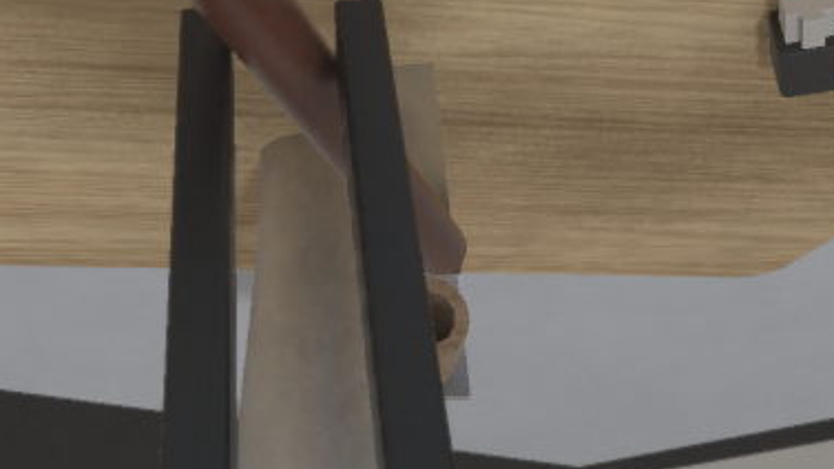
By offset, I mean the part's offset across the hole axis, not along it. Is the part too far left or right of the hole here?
right

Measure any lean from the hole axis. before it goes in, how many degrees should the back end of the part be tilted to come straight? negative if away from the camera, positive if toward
-6.5°

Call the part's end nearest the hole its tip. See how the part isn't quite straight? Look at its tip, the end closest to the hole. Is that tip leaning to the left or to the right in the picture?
Right

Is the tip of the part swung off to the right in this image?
Yes.

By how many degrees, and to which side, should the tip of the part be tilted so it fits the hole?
15.9° to the left
